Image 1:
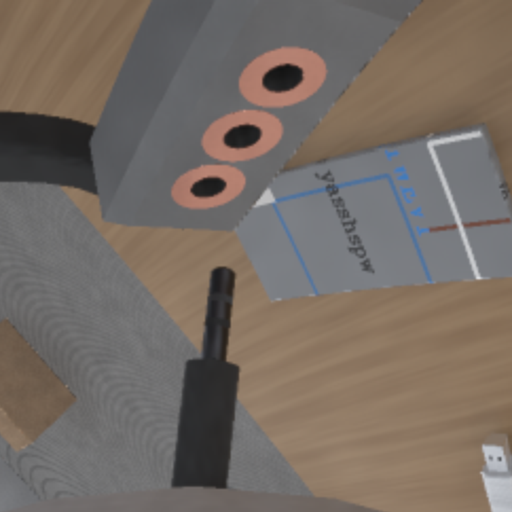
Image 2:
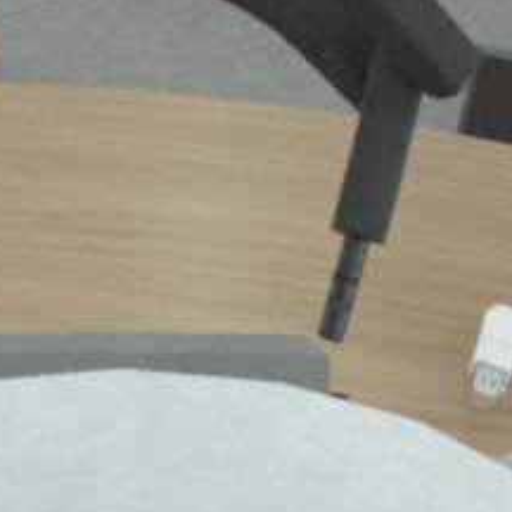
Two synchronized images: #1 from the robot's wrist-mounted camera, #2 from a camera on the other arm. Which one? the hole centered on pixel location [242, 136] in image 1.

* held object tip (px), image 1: (223, 269)
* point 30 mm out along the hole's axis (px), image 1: (311, 388)
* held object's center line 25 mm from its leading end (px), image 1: (203, 445)
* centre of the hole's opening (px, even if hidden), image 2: (130, 340)
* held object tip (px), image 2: (329, 340)
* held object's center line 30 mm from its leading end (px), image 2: (387, 120)
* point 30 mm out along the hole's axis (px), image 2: (129, 100)
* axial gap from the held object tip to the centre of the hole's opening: 1.5 mm
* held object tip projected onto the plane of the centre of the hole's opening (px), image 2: (329, 352)
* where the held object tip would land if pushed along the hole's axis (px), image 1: (221, 260)
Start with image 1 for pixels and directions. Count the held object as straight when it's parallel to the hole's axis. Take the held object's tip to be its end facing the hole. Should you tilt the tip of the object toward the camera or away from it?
away
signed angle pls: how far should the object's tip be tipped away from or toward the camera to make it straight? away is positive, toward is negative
+6°
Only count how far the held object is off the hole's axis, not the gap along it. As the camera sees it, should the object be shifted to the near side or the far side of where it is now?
the near side
